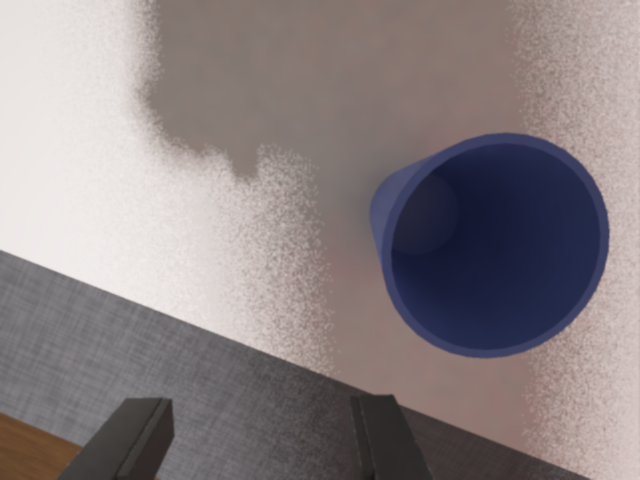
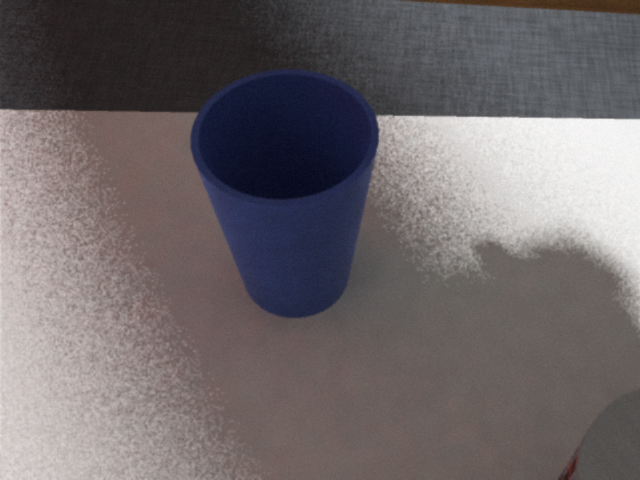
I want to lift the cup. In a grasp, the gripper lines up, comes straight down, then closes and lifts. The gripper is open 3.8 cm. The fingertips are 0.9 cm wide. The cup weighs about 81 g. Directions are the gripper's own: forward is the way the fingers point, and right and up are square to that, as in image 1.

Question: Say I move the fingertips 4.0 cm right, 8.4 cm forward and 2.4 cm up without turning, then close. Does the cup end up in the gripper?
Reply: Yes

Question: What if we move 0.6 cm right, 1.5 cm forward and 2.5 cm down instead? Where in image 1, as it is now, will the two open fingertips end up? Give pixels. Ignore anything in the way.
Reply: (221, 467) and (363, 464)

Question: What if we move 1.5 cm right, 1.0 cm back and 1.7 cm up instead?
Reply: (234, 369) and (433, 366)

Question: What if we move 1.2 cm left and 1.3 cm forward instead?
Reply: (142, 385) and (295, 383)

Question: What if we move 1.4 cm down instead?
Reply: (178, 473) and (346, 470)
